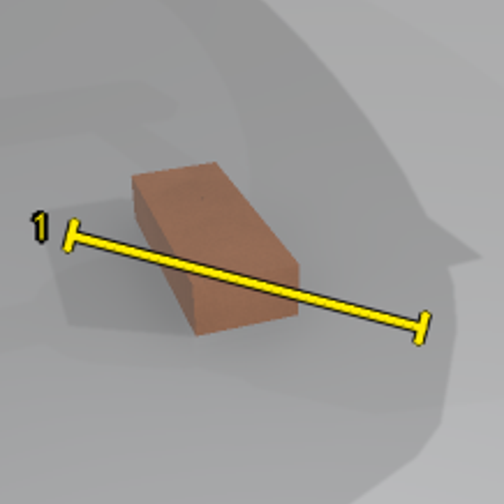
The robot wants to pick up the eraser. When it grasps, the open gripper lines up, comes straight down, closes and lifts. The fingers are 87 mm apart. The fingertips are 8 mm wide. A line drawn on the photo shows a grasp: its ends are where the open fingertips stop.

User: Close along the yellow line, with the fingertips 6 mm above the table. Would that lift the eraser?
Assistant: Yes.
